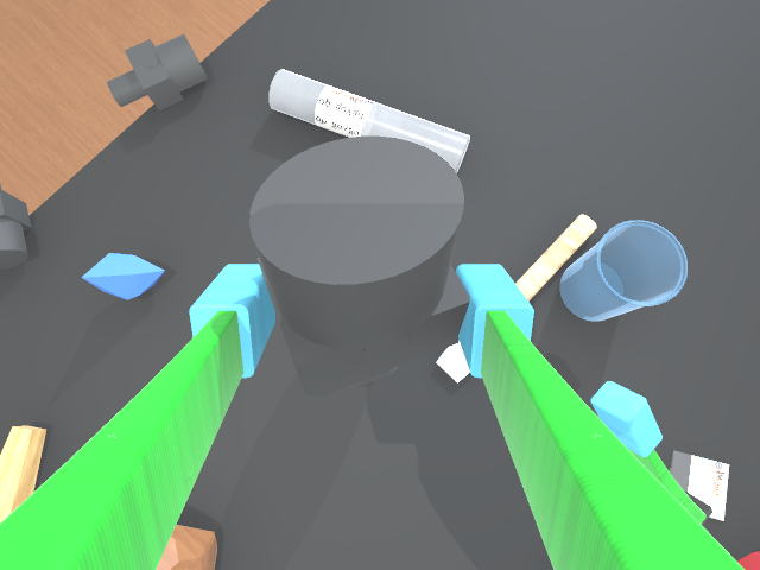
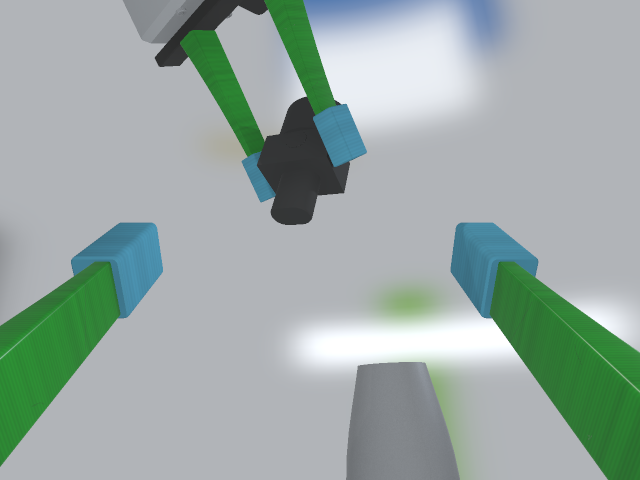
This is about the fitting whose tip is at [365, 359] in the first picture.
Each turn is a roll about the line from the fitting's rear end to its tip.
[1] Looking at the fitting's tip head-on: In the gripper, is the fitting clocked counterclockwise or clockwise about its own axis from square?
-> clockwise
